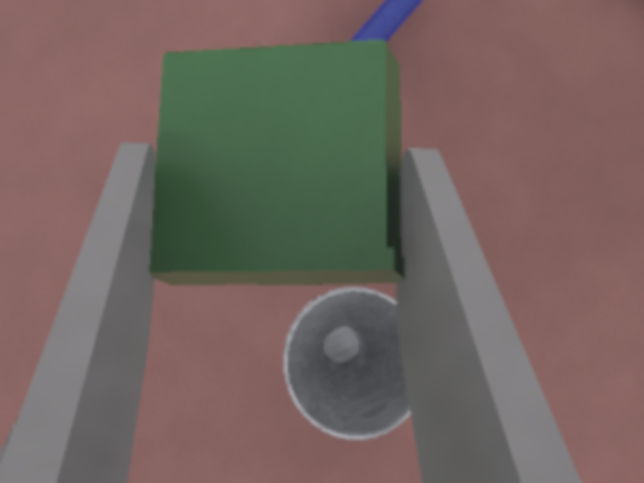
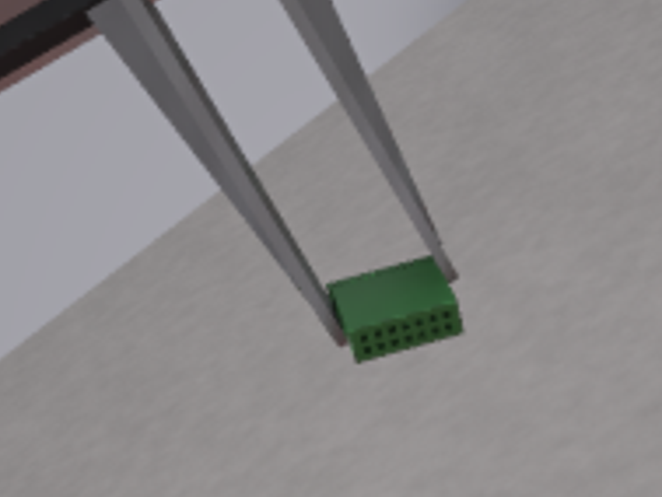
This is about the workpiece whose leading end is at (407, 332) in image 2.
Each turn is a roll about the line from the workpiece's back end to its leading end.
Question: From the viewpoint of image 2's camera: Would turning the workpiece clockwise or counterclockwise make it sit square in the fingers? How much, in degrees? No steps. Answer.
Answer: 17° counterclockwise
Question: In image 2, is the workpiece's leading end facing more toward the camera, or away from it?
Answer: toward
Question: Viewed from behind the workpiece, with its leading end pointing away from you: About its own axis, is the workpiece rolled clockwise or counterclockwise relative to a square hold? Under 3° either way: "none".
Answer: counterclockwise
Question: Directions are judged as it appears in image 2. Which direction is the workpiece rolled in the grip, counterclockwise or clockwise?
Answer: clockwise
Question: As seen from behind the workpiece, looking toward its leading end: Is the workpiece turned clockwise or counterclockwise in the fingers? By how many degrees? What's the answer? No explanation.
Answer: 17° counterclockwise
